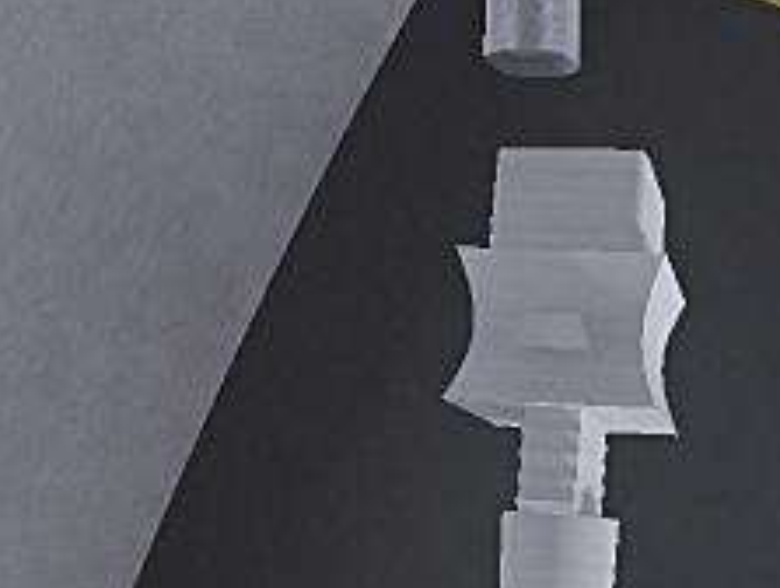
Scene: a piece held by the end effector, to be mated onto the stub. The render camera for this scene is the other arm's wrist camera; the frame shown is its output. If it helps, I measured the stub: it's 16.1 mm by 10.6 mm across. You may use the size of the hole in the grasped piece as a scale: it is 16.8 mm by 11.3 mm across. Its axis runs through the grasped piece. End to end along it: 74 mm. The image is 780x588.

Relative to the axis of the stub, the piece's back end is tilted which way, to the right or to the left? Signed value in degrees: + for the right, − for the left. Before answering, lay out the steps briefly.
Leading end at (586, 179)
50 mm back along its center line: (557, 564)
If it were straight, that would be at (587, 558)
The difference has a component of 29.9 px to the left
At about 7.78 px/mm, that's 29.9 / 7.78 = 3.8 mm
Its back end leans asin(3.8 / 50) = 4° that way, so its leading end points to the right
So: -4
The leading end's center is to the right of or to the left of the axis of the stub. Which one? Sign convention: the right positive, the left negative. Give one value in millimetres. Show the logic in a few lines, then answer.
Leading end at (586, 179), stub at (532, 63)
Gap along the axis ≈ 14.1 mm
Pushed straight on, it lands at (587, 74)
Its miss has a component of 55.1 px to the right
Scale that way ≈ 7.67 px/mm
Offset = 55.1 / 7.67 = 7.2 mm
So: 7.2
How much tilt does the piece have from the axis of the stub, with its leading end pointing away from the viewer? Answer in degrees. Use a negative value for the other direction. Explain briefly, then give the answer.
If it were straight, the piece would be seen about 82° from end-on
It's seen about 72° from end-on
Its back end leans 82 - 72 = 10° toward the viewer, so its leading end points away from the viewer
So: 10
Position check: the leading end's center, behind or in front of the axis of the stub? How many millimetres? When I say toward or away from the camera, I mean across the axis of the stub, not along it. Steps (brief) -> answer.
Leading end at (586, 179), stub at (532, 63)
Gap along the axis ≈ 14.1 mm
Pushed straight on, it lands at (587, 74)
Its miss has a component of 10.6 px away from the viewer
Scale that way ≈ 1.75 px/mm
Offset = 10.6 / 1.75 = 6.1 mm
So: Behind, 6.1 mm
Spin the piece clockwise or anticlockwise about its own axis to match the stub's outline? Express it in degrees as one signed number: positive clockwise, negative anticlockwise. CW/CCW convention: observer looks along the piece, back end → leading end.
-2
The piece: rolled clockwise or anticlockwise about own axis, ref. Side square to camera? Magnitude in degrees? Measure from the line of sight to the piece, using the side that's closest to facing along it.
Anticlockwise, 11°
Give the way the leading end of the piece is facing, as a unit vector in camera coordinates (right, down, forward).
[0.06, -0.98, 0.17]
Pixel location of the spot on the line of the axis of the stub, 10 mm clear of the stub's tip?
(531, 139)
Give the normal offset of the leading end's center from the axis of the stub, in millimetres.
9.4 mm
